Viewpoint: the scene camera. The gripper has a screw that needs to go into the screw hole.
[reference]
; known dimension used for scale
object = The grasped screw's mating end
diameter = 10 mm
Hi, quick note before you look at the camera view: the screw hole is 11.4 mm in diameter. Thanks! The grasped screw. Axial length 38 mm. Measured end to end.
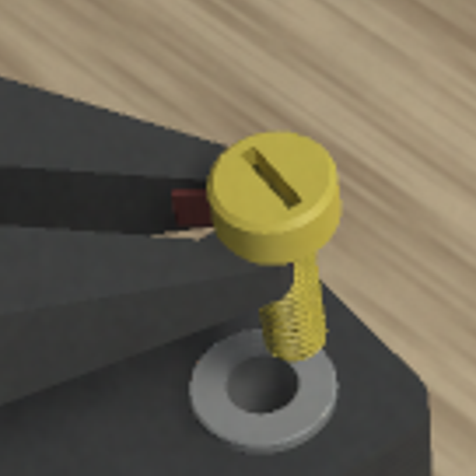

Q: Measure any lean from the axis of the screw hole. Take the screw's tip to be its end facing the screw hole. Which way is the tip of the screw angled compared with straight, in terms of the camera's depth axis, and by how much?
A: Away from the camera, 3°
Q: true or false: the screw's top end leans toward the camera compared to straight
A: true
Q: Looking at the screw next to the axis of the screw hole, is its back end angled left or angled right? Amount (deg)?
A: left, 2°
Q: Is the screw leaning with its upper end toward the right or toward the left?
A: Its upper end is leaning toward the left.
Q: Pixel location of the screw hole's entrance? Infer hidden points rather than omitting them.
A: [262, 384]
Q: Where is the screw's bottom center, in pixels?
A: [295, 336]
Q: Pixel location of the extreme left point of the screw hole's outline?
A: [225, 388]
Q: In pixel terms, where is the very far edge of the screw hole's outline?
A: [260, 355]
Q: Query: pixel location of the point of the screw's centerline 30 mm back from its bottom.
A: [276, 213]
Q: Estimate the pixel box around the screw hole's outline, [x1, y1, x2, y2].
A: [225, 355, 299, 413]
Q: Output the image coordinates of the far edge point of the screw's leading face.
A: [292, 311]
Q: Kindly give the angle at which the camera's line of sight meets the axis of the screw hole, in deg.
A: 39°
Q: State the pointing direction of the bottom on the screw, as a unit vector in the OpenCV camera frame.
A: [0.07, 0.72, 0.69]
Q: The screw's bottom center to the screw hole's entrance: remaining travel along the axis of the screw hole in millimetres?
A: 10.7 mm
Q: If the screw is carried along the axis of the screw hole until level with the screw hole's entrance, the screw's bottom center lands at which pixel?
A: [298, 382]
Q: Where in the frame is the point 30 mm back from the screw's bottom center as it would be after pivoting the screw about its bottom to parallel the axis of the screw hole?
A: [284, 204]
